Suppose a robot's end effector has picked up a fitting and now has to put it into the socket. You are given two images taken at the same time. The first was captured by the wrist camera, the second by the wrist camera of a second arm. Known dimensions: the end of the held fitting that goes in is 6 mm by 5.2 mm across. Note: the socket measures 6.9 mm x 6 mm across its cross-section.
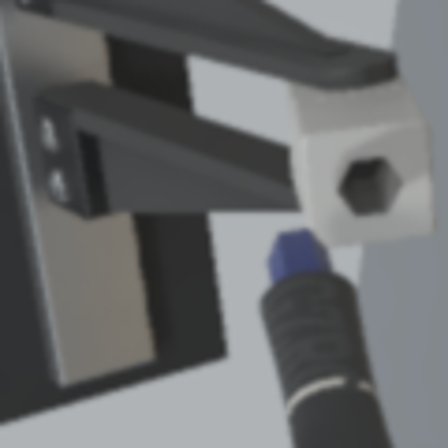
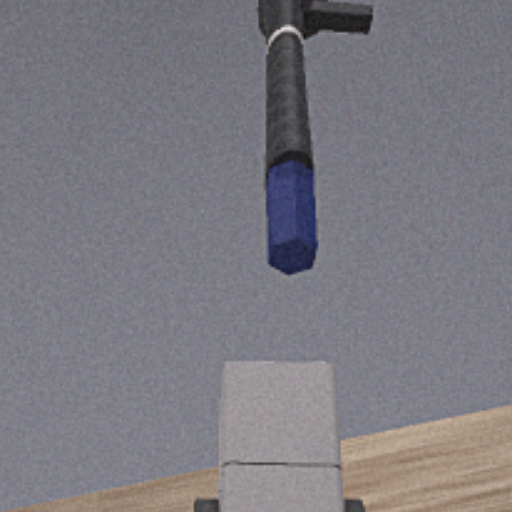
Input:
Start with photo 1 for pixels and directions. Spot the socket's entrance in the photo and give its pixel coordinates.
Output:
(369,187)
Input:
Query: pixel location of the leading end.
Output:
(297,254)
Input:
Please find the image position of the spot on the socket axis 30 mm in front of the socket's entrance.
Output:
(408,286)
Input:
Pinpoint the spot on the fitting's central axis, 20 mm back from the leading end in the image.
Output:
(314,329)
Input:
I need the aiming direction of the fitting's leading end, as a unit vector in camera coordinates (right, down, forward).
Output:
[-0.02, -0.45, 0.89]
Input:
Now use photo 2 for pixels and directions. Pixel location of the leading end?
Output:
(292,257)
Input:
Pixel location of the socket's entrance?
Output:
(274,398)
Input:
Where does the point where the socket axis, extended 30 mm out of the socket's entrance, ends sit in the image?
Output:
(270,215)
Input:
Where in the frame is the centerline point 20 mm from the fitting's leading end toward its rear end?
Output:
(288,141)
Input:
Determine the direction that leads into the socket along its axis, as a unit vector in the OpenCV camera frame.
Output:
[-0.04, 0.83, -0.55]
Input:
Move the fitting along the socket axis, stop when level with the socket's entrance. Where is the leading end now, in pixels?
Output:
(296,346)
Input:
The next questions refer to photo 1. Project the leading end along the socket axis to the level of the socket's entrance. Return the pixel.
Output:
(287,212)
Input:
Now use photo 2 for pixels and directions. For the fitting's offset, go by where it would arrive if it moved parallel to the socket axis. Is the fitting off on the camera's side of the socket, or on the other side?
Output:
the camera's side
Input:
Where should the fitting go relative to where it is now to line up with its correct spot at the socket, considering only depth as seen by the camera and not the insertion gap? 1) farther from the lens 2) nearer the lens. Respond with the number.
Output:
1
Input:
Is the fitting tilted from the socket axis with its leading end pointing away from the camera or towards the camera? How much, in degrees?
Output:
0°
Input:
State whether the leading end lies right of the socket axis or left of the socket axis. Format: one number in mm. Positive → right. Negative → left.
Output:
2.5
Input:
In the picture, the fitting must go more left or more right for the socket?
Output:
More left
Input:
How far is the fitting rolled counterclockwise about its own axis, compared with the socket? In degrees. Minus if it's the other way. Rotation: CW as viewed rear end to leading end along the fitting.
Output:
4
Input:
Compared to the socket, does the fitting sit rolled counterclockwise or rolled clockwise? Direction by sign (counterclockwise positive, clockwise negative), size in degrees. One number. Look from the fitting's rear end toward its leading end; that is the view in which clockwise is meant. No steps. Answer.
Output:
4
